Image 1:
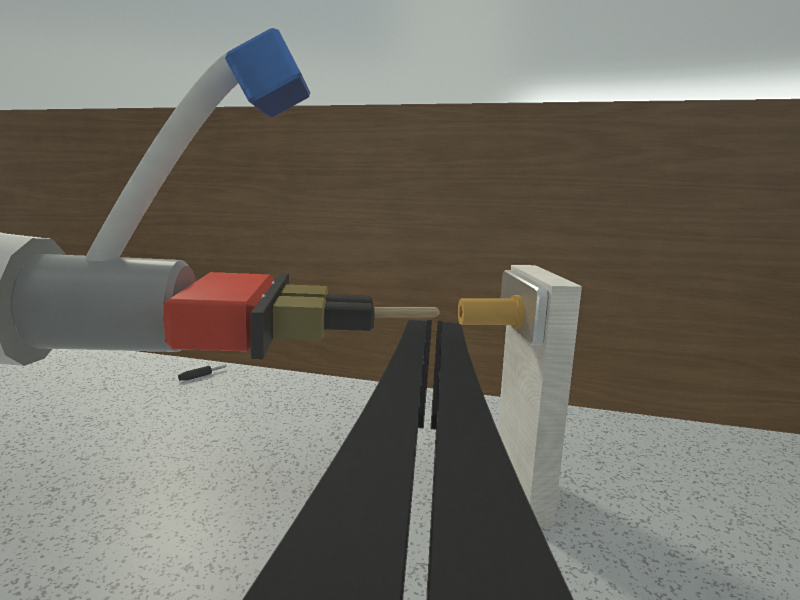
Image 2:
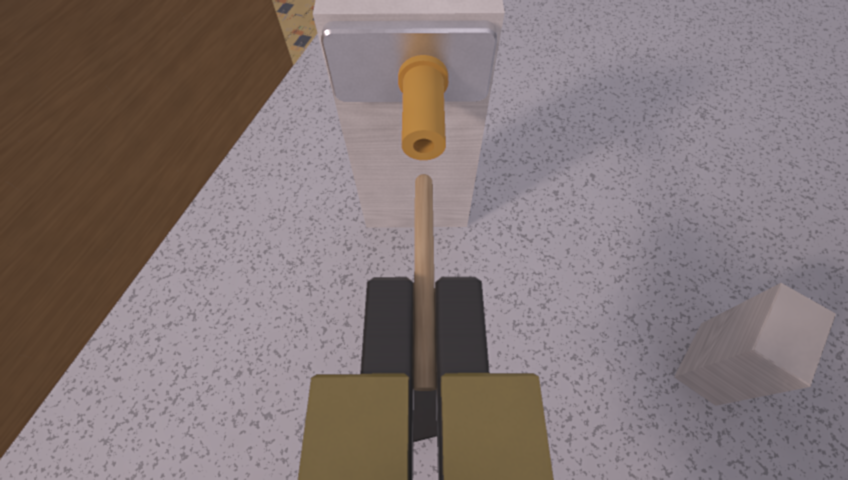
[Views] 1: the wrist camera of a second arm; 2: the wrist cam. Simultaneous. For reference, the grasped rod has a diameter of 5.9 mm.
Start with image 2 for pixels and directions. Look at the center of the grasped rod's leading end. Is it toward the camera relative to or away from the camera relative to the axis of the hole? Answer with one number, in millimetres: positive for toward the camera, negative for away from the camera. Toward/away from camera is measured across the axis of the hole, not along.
-0.3
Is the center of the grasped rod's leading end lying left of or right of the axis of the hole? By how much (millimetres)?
left, 0.1 mm
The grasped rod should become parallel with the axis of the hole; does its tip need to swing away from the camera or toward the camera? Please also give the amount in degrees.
0°
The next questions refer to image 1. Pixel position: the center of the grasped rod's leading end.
(439,312)
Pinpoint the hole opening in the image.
(460,311)
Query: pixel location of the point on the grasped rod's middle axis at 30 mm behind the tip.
(388,312)
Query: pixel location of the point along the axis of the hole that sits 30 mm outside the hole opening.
(410,311)
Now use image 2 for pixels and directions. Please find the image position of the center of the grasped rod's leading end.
(423,175)
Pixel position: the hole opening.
(423,146)
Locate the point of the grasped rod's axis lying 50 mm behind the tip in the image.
(424,320)
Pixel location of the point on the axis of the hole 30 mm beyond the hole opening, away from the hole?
(424,219)
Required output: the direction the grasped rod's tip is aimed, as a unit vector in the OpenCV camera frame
[-0.01, -0.88, 0.48]
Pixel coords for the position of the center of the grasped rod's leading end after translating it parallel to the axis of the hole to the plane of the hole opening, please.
(423,146)
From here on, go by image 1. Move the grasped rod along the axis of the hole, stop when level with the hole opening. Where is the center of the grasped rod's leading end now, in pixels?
(460,312)
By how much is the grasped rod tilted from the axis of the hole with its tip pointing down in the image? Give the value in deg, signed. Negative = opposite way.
0
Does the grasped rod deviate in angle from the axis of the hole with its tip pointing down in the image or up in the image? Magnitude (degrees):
0°
